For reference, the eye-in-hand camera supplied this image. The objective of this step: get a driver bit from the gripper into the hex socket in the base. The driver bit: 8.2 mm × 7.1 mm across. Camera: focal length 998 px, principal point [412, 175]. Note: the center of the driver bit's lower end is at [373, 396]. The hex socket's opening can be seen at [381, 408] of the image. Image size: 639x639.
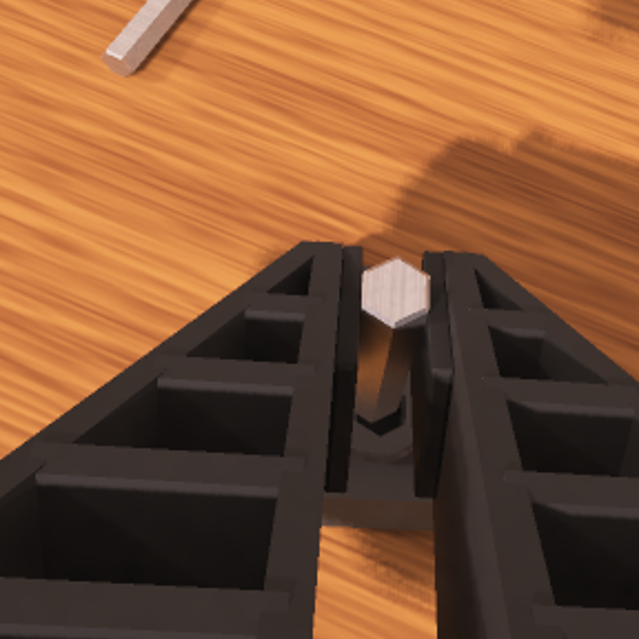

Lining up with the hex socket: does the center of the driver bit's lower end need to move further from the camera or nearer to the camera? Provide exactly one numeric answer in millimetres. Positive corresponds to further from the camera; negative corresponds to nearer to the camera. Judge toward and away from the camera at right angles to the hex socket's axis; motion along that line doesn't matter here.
2
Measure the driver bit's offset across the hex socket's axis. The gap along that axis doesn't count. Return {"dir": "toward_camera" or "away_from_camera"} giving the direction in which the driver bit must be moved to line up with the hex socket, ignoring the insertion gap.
{"dir": "away_from_camera"}
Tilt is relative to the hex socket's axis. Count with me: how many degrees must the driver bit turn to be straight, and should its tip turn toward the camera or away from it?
6 degrees, toward the camera.
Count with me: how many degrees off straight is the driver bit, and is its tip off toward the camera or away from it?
6 degrees, away from the camera.
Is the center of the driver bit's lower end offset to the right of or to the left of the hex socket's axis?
Left
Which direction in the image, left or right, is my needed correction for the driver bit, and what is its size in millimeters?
Right, 2 mm
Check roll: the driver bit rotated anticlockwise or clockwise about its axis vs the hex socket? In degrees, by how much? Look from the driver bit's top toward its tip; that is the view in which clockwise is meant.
1 deg clockwise
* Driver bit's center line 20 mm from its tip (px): [381, 358]
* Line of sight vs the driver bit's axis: 14 deg
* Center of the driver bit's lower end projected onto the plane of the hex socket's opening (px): [368, 419]
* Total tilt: 6 deg
